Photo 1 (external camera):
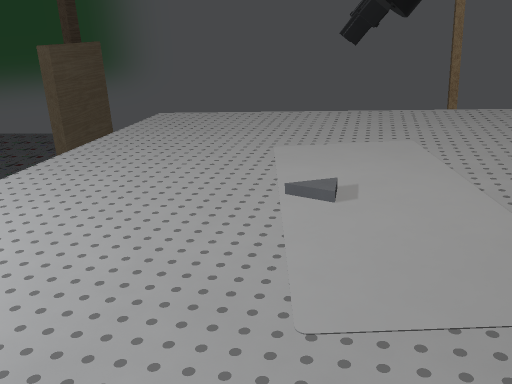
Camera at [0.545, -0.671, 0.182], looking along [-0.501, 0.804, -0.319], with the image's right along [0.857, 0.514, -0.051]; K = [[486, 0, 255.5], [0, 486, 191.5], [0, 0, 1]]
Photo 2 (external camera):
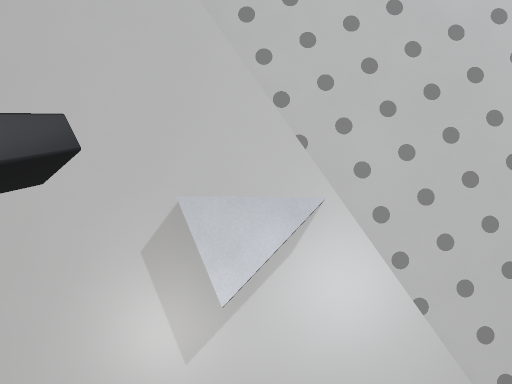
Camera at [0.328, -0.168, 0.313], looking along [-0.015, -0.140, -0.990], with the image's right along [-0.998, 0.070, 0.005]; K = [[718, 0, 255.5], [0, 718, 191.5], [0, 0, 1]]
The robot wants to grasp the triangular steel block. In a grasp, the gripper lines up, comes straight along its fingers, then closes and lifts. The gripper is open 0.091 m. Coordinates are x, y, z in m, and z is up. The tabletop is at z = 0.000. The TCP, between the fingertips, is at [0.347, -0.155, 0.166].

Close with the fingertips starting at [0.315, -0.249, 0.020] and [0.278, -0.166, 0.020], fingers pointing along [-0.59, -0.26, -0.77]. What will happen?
The fingers miss it, and close on air.
